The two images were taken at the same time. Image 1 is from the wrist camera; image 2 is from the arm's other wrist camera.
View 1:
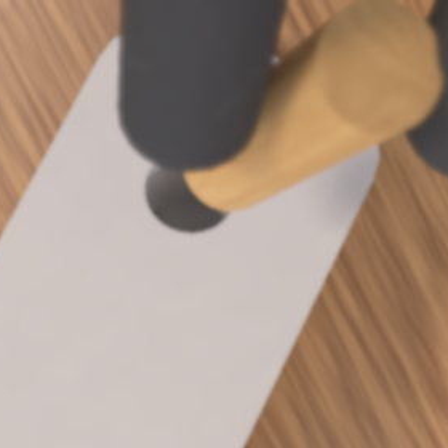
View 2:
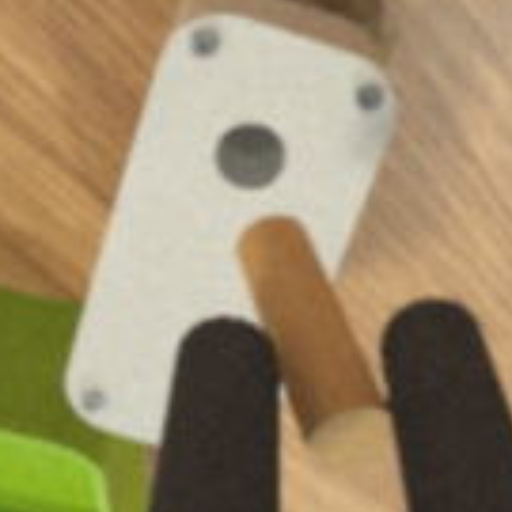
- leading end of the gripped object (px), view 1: (230, 161)
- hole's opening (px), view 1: (190, 189)
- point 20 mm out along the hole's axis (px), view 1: (203, 112)
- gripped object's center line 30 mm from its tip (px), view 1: (345, 88)
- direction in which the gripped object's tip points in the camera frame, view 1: [-0.20, 0.00, 0.98]
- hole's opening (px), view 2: (250, 156)
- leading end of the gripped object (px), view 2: (272, 245)
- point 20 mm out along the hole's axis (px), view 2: (247, 210)
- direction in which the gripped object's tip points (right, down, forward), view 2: [-0.29, -0.51, 0.81]
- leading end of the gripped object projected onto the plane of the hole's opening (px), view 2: (273, 188)
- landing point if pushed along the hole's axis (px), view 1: (213, 233)
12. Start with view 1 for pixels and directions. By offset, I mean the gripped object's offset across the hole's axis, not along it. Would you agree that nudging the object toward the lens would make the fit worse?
Yes
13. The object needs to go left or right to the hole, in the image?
Left
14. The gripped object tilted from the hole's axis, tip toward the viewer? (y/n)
no
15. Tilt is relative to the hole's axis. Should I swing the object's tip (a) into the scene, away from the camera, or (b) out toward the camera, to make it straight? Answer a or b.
b
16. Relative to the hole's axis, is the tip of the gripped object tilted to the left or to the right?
left
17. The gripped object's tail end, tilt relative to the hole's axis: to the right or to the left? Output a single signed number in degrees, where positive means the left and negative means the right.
-15
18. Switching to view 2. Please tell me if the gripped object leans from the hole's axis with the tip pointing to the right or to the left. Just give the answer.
left
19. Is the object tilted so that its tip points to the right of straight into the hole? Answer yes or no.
no
